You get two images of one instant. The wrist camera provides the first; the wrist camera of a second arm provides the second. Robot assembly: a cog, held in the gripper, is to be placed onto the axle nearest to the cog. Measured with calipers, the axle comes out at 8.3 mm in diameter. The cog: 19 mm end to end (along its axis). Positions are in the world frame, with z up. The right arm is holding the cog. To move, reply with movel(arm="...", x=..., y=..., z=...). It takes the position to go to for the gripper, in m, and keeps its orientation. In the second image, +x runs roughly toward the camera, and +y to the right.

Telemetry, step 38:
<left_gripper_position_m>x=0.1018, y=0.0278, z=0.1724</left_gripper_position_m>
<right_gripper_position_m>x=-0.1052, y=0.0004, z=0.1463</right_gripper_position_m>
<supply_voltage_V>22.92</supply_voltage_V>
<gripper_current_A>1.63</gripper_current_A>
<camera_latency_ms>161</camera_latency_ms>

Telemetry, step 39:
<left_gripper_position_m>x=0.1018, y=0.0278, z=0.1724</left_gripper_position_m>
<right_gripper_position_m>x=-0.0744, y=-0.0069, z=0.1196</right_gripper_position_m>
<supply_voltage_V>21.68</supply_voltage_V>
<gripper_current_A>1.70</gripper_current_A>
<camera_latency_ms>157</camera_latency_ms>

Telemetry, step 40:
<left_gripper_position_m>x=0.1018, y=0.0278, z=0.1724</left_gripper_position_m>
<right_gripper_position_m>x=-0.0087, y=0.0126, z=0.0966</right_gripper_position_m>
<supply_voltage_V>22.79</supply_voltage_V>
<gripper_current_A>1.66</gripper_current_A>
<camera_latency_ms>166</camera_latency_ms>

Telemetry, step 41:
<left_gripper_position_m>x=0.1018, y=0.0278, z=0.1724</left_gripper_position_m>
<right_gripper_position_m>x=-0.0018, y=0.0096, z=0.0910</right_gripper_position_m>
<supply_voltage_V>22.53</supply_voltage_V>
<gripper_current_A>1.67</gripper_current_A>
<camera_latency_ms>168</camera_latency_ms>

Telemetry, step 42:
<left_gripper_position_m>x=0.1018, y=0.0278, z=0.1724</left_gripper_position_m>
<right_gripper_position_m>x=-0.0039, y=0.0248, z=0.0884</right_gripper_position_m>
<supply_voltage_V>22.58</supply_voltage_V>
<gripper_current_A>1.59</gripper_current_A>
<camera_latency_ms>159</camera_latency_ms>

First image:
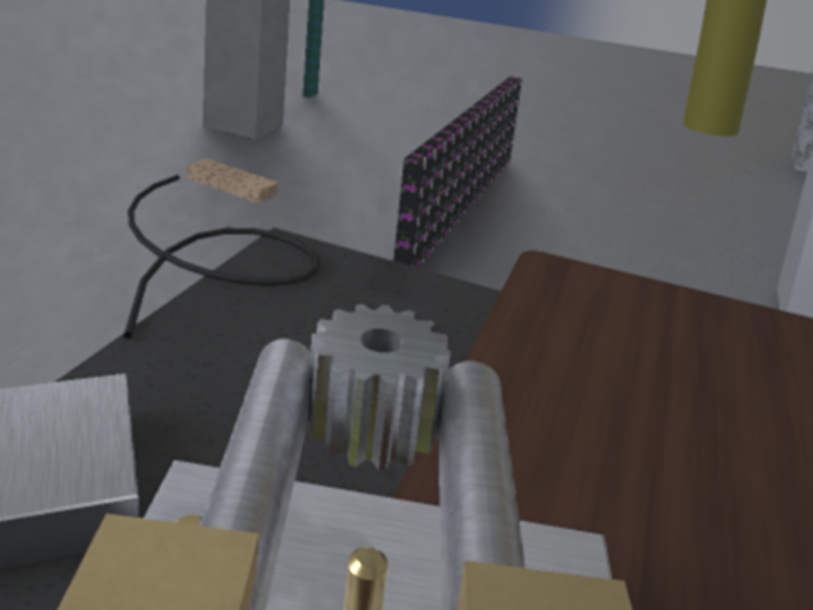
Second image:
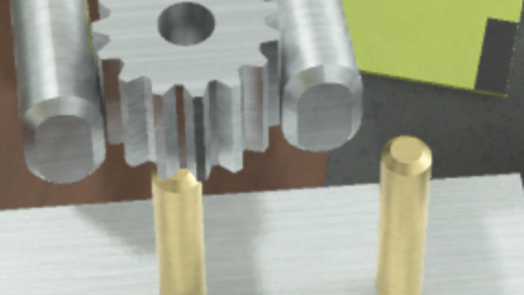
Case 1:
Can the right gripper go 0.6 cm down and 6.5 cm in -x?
movel(arm="right", x=-0.0689, y=0.0248, z=0.0824)
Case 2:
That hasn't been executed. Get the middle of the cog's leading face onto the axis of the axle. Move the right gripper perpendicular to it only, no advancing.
movel(arm="right", x=-0.0128, y=0.0214, z=0.0884)
